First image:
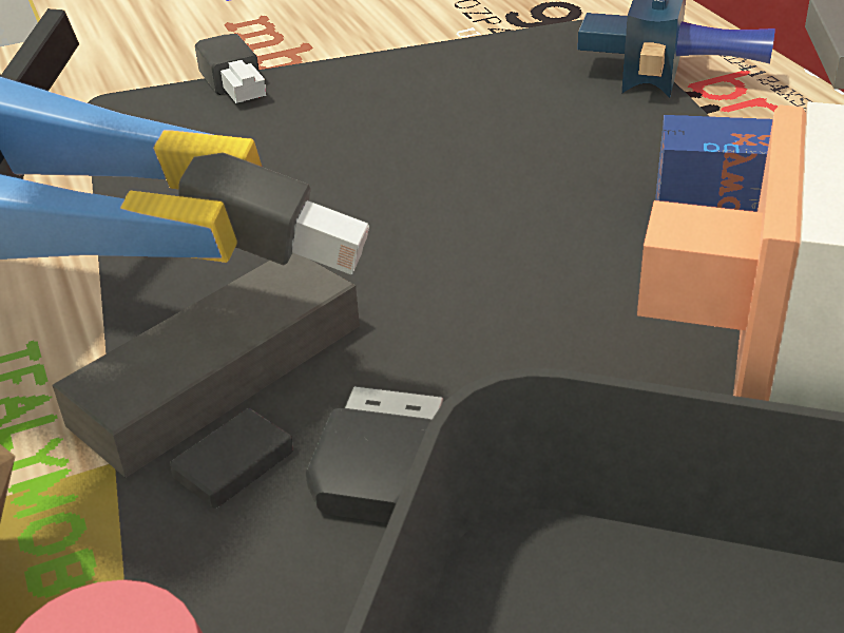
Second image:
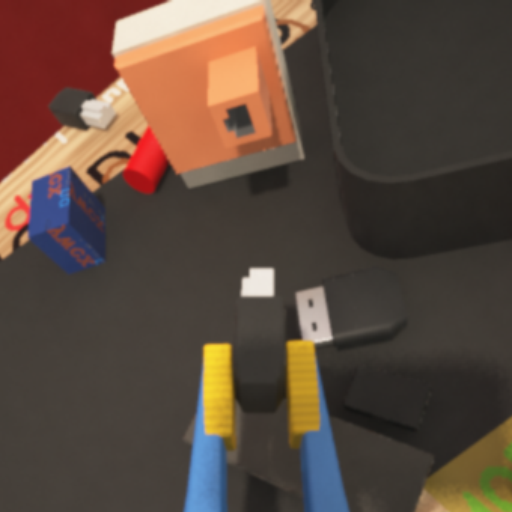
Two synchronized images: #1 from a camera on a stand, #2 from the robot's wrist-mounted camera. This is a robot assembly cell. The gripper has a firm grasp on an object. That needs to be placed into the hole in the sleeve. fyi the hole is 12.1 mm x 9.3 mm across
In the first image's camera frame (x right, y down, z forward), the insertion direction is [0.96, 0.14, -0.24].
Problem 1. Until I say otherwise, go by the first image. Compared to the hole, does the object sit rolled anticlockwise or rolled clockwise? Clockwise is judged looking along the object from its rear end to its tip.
Clockwise
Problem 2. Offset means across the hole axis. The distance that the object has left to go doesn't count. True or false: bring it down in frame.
False
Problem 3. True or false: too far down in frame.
True
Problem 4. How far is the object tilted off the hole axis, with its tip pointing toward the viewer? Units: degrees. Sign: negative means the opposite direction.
-11
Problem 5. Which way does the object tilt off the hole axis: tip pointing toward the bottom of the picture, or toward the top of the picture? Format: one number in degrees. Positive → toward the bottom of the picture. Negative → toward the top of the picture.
13
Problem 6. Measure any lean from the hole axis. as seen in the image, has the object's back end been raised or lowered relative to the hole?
it's been raised.
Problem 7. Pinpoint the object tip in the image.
(360, 249)
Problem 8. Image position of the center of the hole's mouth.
(645, 257)
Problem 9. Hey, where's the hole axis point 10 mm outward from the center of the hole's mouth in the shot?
(598, 252)
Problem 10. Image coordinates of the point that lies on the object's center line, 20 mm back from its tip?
(278, 218)
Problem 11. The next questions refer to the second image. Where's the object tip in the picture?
(261, 284)
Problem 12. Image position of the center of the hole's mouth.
(241, 121)
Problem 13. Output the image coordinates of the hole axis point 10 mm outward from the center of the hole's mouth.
(241, 142)
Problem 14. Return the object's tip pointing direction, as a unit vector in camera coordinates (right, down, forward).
[0.05, -0.75, 0.66]
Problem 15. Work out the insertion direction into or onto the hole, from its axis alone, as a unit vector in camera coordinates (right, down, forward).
[-0.02, -0.91, 0.41]
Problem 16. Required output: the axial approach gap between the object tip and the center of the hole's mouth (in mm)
63.2 mm
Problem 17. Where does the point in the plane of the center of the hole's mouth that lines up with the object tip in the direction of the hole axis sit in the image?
(254, 131)
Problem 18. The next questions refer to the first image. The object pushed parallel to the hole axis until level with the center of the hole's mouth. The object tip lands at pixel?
(641, 286)
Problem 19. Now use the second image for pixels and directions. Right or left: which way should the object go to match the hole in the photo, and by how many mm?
Left, 4.5 mm
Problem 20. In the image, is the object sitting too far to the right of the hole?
Yes
